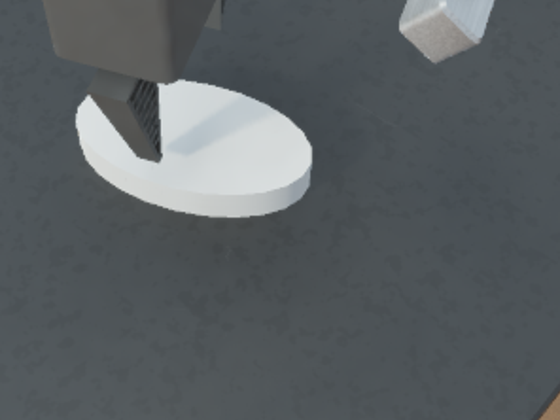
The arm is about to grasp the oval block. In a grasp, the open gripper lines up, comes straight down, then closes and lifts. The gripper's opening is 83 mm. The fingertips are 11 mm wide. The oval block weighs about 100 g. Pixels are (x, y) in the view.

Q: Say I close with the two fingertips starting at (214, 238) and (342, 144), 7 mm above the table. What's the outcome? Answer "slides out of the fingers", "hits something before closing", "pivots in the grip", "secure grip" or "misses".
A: slides out of the fingers
